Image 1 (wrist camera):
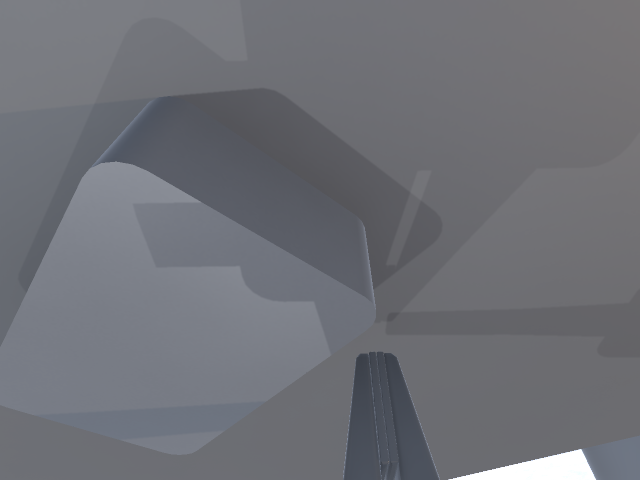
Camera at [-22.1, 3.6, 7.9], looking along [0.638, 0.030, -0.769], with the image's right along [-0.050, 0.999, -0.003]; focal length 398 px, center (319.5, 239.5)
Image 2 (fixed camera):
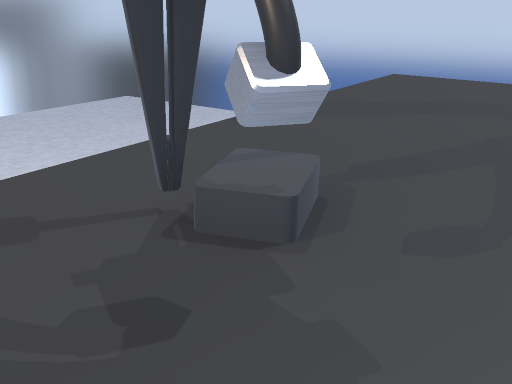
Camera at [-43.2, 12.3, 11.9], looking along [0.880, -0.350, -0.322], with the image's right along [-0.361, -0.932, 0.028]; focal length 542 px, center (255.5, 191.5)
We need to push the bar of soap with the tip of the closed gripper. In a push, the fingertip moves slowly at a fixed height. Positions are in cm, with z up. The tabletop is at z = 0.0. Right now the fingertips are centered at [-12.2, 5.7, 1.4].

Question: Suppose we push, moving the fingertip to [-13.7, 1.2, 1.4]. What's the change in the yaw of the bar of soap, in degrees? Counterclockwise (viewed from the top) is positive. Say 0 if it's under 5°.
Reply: 0
